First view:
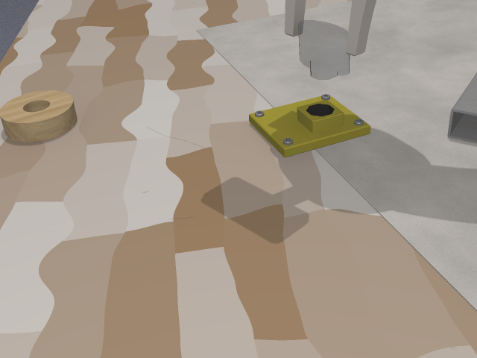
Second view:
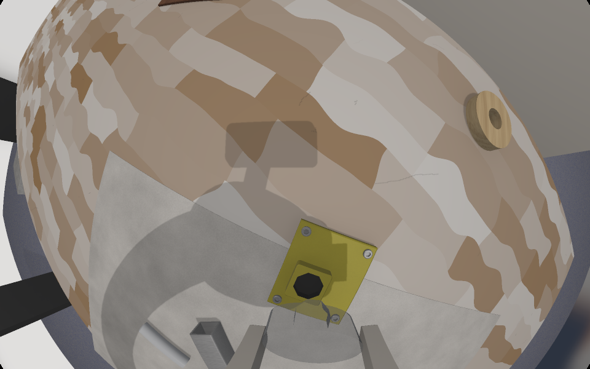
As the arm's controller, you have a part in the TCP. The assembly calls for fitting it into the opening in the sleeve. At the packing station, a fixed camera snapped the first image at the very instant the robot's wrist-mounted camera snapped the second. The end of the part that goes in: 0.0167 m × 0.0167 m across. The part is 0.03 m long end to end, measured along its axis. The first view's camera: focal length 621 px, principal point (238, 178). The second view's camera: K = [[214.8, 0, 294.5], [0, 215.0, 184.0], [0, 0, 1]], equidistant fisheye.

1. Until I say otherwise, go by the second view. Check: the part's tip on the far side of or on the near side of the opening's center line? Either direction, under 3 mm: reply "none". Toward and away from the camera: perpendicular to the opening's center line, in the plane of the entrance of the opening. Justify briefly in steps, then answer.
The second view: tip at (311, 312), opening at (308, 286)
The first view: tip at (324, 74), opening at (320, 109)
Let g be the gap along the axis, d the offset away from the second view's camera, and s the offset to the right in the second view
s ≈ 1.2 mm
In the second view it looks 14.2 mm out along the axis: 0.43 g + 0.9 d - 0.01 s = 14.2
In the first view it looks 22.1 mm out along the axis: 0.89 g + 0.37 d + 0.27 s = 22.1
Solving: g = 22.3 mm, d = 5.1 mm
Final answer: far side

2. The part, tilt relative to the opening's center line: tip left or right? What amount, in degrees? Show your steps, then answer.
Tip at (311, 312)
20 mm back along its center line: (312, 334)
If it were straight, that would be at (312, 335)
The difference has a component of 0.7 px right
At about 2.34 px/mm, that's 0.7 / 2.34 = 0.3 mm
Its tail end leans asin(0.3 / 20) = 1° that way, so its tip points left
Final answer: left, 1°

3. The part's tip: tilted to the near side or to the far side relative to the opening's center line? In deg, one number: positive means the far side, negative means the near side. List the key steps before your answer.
Tip at (311, 312)
20 mm back along its center line: (312, 334)
If it were straight, that would be at (312, 335)
The difference has a component of 1.3 px to the near side
At about 1.69 px/mm, that's 1.3 / 1.69 = 0.8 mm
Its tail end leans asin(0.8 / 20) = 2° that way, so its tip points to the far side
Final answer: 2

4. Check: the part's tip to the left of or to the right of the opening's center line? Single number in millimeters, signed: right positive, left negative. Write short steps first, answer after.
Tip at (311, 312), opening at (308, 286)
Gap along the axis ≈ 22.3 mm
Pushed straight in, it lands at (310, 293)
Its miss has a component of 2.0 px right
Scale that way ≈ 1.67 px/mm
Offset = 2.0 / 1.67 = 1.2 mm
Final answer: 1.2
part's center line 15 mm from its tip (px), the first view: (323, 51)
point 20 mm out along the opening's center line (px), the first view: (320, 81)
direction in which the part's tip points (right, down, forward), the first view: [0.10, 0.82, 0.56]
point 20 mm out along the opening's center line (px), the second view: (308, 302)
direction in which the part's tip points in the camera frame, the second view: [0.04, 0.07, 1.00]
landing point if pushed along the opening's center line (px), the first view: (323, 106)
